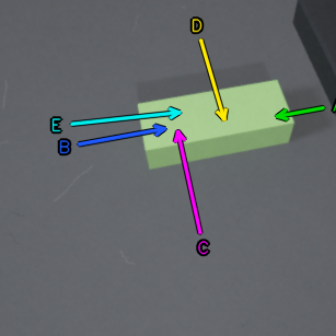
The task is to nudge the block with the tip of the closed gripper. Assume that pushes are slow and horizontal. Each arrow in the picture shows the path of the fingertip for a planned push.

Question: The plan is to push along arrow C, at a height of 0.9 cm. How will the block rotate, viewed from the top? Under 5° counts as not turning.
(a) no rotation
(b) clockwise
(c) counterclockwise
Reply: b
